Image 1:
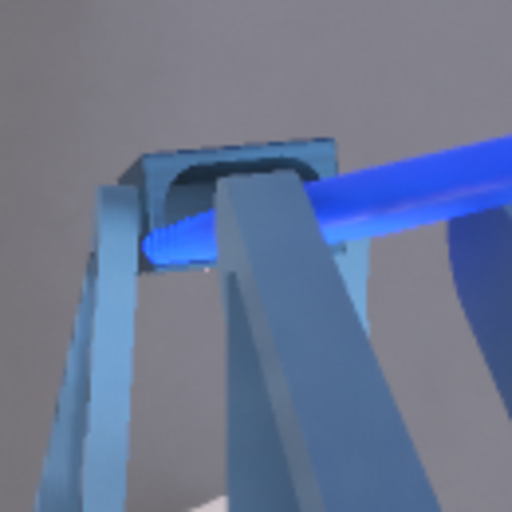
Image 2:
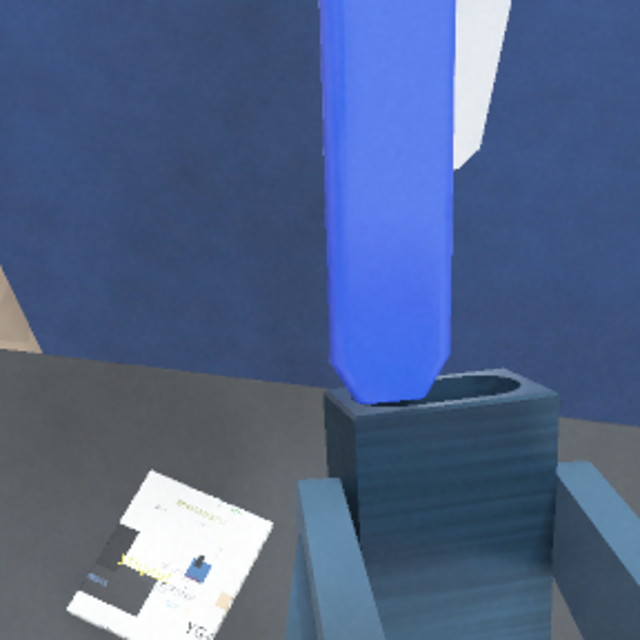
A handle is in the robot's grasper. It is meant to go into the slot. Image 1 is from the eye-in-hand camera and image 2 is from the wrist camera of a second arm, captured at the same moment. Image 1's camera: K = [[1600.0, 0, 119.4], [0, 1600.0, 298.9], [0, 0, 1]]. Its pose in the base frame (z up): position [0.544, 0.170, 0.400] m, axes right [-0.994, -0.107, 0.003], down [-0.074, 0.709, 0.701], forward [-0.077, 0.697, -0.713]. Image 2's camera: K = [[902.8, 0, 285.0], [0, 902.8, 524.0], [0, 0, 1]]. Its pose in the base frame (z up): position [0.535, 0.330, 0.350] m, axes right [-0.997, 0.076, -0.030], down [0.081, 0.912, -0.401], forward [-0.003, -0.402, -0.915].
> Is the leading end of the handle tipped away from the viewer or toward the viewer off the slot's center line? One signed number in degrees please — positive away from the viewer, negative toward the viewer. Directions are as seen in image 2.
0

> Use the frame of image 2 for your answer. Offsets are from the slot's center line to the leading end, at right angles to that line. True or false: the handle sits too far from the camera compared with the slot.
False

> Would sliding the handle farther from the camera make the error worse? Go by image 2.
No

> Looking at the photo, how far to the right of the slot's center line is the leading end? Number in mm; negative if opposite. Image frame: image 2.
-4.5

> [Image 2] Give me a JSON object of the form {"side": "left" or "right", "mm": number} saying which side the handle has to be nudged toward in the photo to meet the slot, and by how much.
{"side": "right", "mm": 4.5}

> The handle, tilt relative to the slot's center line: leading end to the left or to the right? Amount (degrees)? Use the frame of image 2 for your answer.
left, 1°

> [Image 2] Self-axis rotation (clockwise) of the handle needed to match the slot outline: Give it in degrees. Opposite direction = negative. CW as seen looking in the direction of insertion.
0
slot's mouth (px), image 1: [245, 203]
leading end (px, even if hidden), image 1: [193, 244]
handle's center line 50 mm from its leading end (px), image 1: [292, 220]
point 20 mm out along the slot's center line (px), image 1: [278, 191]
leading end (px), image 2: [390, 398]
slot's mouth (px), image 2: [436, 390]
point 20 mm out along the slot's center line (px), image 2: [433, 183]
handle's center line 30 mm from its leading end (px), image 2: [388, 54]
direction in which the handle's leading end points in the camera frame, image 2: [0.05, 0.93, 0.36]
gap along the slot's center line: 0.7 mm
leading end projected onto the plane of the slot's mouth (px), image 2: [390, 405]
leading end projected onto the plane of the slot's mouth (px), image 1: [193, 244]
